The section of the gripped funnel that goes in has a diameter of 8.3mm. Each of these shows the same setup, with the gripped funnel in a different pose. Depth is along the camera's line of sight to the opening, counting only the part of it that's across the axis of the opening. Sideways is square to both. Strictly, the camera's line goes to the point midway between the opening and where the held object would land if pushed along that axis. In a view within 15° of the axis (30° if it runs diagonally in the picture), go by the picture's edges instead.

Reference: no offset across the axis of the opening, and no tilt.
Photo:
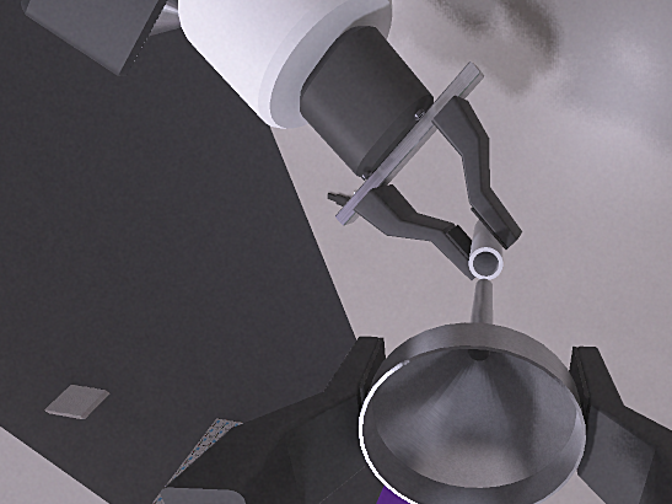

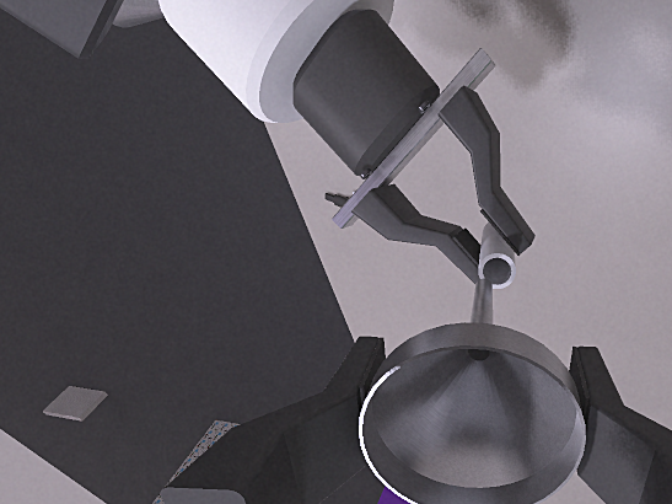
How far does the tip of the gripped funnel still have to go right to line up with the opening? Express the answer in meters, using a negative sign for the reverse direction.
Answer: 0.0047
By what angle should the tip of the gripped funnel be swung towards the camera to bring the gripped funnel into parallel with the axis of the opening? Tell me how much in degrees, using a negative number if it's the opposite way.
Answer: 0
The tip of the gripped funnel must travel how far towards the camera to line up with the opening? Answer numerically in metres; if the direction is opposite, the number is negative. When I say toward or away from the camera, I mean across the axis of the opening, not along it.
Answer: 0.0045
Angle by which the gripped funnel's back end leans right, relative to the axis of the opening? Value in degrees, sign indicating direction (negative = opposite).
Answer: 0

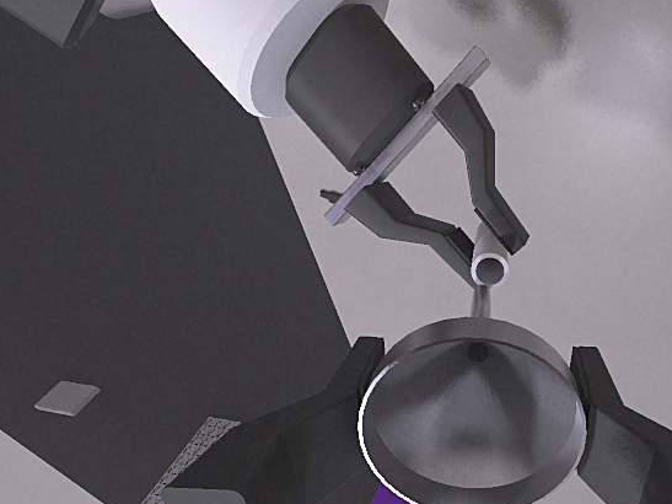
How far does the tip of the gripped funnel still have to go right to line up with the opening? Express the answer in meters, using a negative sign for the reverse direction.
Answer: 0.0026
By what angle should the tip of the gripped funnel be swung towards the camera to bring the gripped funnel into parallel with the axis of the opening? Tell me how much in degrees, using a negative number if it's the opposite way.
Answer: 2
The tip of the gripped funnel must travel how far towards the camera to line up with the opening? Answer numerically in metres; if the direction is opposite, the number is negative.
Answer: 0.0077
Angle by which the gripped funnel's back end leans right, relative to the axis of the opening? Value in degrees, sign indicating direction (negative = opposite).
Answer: 0

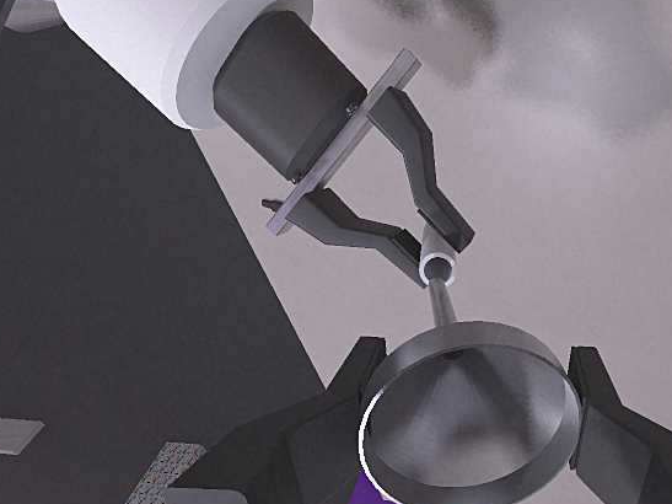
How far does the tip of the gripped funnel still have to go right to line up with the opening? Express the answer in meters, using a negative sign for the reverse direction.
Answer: 0.0004
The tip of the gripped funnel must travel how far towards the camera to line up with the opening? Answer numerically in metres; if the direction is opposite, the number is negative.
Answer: 0.0037
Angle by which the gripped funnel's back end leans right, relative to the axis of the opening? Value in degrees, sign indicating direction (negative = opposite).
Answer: 6

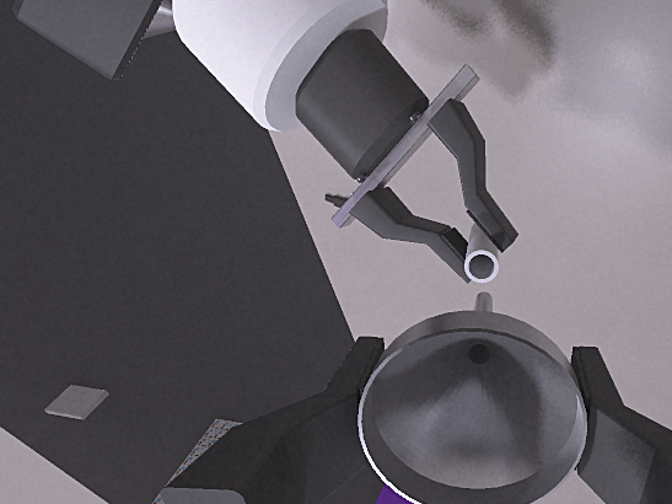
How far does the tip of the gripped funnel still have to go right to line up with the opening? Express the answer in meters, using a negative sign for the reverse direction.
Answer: -0.0021
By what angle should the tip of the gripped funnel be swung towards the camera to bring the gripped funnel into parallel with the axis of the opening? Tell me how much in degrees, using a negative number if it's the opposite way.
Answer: 5
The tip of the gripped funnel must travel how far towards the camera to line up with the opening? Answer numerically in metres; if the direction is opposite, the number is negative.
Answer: 0.0044

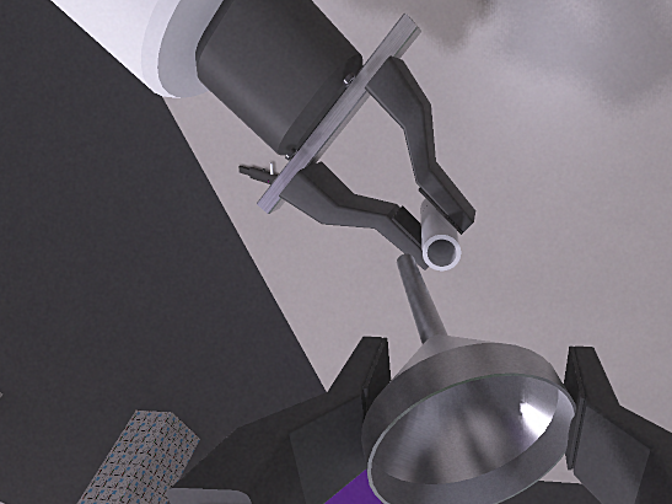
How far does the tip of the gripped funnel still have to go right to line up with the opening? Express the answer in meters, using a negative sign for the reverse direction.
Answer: 0.0135
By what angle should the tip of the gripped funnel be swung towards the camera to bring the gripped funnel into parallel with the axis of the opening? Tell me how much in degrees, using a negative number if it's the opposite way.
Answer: -6
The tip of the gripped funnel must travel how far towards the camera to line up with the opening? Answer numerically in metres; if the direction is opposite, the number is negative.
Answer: -0.0002
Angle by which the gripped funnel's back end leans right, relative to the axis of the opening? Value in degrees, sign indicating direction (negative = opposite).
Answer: 11

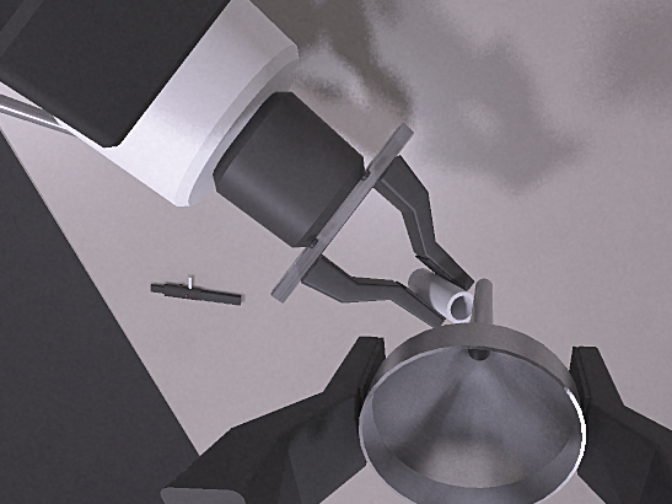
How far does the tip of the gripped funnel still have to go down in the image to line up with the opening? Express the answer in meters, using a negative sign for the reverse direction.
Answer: 0.0121
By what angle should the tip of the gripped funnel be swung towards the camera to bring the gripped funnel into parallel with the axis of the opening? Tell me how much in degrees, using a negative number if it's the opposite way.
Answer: 23
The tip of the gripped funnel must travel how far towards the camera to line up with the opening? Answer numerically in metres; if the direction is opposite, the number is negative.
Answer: -0.0102
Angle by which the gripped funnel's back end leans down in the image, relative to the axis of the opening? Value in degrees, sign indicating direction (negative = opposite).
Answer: 23

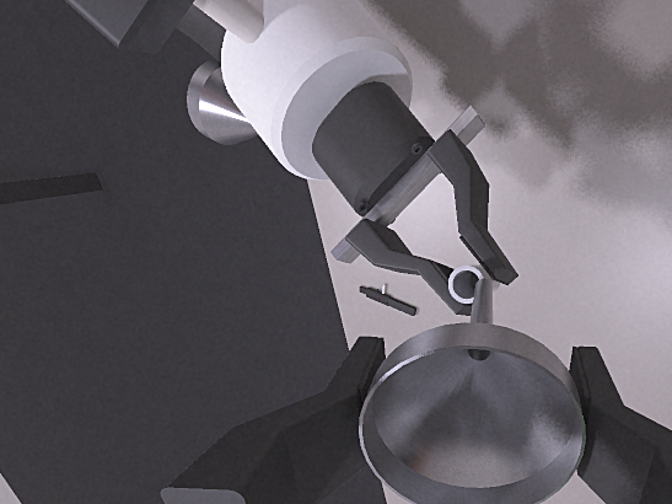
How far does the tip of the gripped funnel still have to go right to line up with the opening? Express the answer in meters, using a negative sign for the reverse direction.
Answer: -0.0073
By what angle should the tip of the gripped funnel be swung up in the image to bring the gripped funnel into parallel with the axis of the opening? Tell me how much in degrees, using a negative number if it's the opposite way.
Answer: -20
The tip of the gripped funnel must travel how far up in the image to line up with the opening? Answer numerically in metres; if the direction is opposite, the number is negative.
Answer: 0.0006
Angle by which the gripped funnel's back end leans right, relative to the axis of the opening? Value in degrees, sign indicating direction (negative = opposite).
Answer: 7
